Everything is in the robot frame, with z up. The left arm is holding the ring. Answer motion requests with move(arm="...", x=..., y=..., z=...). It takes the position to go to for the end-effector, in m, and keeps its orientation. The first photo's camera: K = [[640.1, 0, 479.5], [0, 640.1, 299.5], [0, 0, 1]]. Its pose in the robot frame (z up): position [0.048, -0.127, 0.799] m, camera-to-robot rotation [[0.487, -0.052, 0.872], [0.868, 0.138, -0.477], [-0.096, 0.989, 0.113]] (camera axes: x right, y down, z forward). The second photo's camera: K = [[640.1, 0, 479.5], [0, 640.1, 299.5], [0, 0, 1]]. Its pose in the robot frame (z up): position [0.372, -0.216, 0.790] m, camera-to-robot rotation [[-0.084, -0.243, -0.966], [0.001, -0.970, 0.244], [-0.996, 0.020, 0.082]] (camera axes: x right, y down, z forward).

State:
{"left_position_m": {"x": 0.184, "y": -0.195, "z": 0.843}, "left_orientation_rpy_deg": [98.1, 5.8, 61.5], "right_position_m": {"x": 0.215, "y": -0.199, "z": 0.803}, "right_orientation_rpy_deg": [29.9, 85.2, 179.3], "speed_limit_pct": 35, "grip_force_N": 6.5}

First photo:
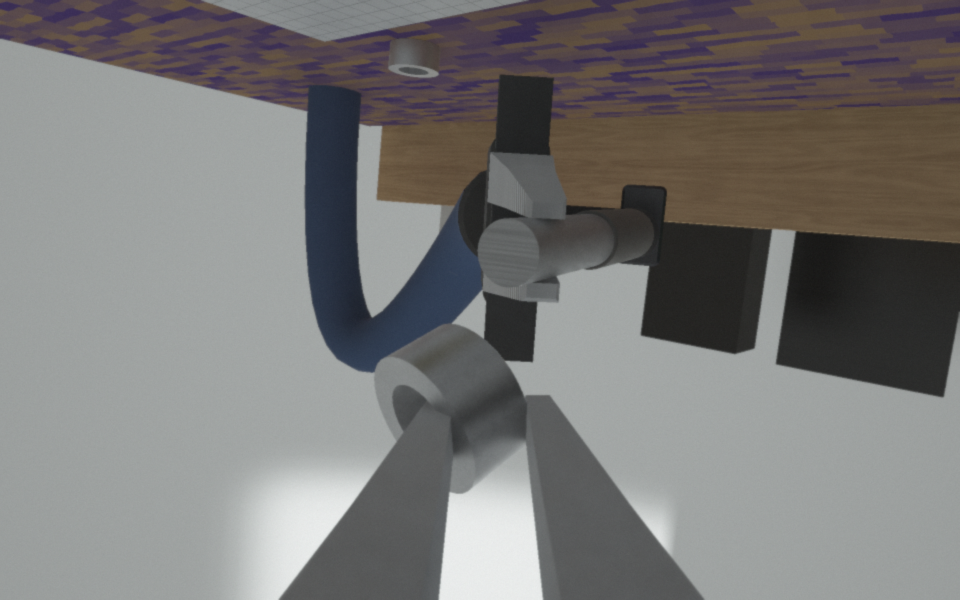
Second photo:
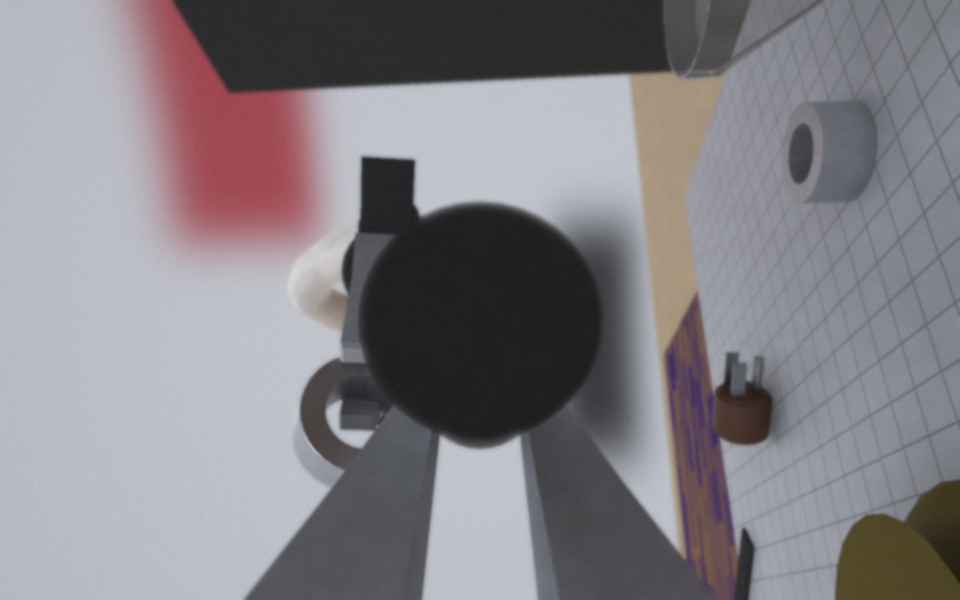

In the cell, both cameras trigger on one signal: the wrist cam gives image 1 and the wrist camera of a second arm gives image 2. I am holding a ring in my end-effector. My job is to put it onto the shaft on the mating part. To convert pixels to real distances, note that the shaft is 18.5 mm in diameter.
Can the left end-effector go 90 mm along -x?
move(arm="left", x=0.094, y=-0.195, z=0.843)
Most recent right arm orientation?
[29.9, 85.2, 179.3]
